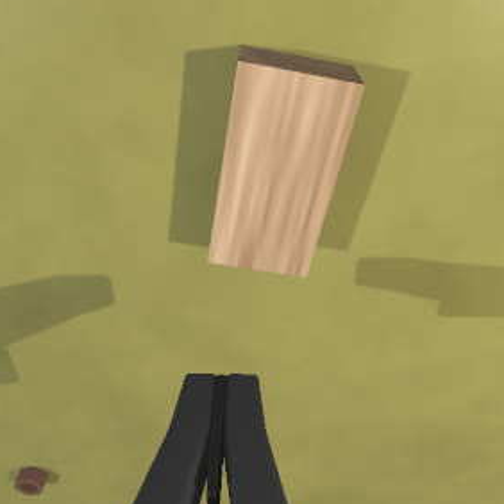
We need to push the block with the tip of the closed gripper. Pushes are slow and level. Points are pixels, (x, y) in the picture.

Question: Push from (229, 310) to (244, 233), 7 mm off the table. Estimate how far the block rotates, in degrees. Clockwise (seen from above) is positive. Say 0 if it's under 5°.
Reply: 0
